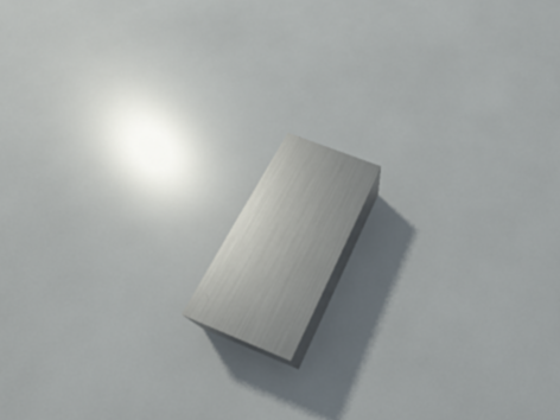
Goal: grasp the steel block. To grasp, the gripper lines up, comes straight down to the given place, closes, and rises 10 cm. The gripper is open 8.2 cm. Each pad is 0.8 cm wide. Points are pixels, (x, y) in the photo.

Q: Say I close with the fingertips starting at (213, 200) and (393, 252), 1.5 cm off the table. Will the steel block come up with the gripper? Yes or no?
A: Yes
